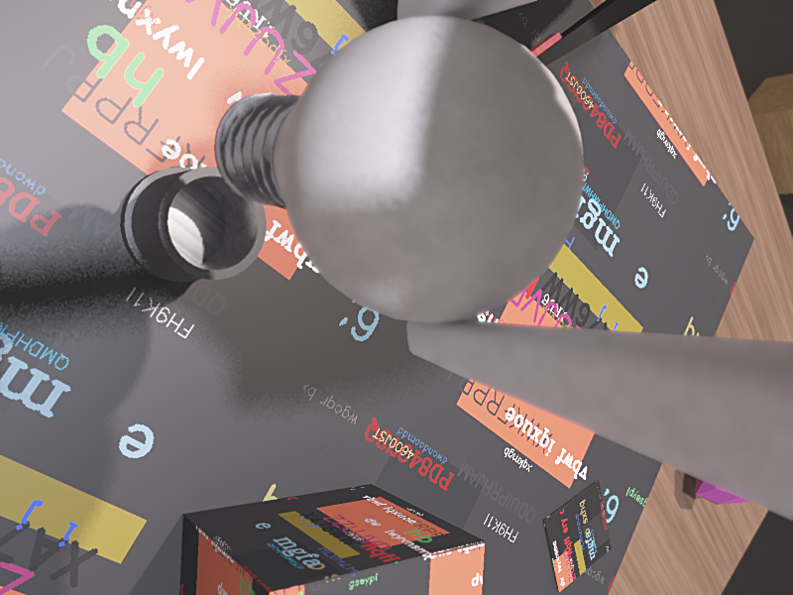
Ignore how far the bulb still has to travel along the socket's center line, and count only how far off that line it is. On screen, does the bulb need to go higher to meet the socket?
No
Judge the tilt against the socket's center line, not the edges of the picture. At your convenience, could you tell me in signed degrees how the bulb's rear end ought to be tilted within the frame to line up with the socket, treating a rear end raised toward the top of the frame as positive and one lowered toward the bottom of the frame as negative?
+11°
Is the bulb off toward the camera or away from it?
toward
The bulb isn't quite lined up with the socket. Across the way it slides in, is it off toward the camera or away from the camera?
toward
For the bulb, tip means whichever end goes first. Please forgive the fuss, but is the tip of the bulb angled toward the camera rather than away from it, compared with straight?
Yes
